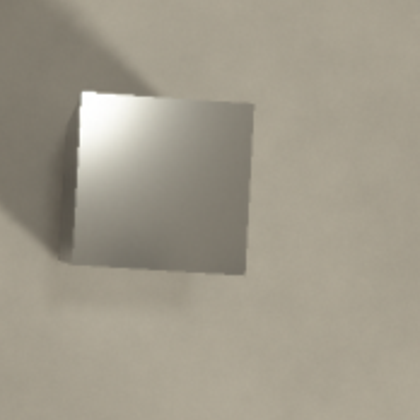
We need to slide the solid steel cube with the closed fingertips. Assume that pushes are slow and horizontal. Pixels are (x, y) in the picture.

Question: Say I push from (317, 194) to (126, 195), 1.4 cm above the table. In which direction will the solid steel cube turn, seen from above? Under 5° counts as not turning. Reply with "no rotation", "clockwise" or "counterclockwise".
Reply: no rotation

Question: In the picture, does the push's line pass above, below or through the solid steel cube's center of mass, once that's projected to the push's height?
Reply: Through it

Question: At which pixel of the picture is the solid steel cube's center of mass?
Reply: (144, 191)

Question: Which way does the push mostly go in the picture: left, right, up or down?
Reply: left
